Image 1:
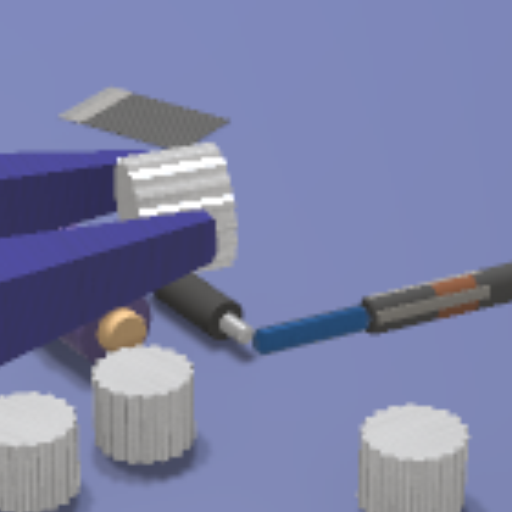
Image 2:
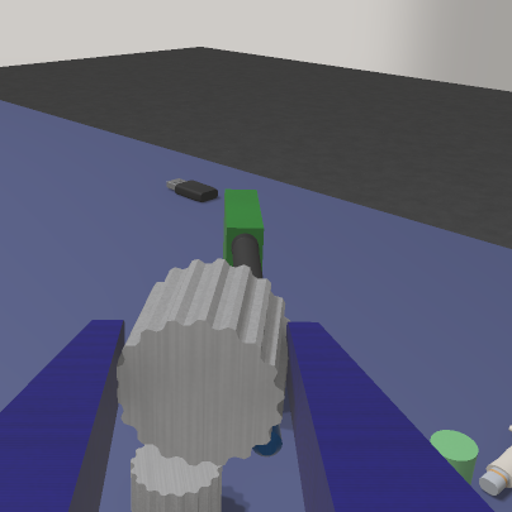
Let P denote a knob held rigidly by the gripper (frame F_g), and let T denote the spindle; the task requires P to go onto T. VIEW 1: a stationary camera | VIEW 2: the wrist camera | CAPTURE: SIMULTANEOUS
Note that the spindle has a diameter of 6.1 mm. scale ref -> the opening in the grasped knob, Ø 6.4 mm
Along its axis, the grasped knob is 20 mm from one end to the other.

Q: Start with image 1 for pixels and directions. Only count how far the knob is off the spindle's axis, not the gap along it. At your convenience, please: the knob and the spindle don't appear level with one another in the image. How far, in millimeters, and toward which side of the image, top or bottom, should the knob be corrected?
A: Toward the bottom, 31 mm
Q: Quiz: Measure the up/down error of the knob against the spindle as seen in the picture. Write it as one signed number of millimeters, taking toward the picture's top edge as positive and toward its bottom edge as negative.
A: +31 mm
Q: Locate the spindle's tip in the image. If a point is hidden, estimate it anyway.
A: (254, 343)
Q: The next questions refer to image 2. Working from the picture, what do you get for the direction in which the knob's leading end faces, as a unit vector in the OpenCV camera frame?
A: [0.13, -0.32, 0.94]
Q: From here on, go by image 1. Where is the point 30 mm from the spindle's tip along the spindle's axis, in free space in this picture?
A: (128, 373)
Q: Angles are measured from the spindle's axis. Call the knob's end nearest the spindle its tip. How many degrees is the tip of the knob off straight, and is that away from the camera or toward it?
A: 9°, toward the camera
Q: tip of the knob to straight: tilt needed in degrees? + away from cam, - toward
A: +9°
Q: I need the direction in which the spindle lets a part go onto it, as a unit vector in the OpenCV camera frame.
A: [0.93, -0.26, 0.26]
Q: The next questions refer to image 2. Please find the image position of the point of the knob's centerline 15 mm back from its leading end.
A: (202, 375)
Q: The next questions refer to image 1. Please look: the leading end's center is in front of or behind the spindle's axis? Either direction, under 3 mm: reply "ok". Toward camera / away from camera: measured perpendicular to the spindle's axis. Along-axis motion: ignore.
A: In front
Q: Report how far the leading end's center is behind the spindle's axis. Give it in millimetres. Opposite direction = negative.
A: -6
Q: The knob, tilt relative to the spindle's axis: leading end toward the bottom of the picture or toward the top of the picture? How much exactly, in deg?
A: Down, 3°
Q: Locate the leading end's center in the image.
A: (220, 204)
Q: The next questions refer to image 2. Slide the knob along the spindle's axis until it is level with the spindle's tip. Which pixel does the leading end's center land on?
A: (216, 315)
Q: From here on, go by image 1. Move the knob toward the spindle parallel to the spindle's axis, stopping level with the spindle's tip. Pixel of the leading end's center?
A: (234, 201)
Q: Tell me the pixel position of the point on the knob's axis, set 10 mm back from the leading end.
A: (175, 212)
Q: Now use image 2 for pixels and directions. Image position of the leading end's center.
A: (216, 325)
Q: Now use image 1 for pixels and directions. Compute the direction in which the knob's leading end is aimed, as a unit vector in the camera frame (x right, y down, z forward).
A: [0.97, -0.19, 0.12]
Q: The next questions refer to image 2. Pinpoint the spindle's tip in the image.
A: (267, 448)
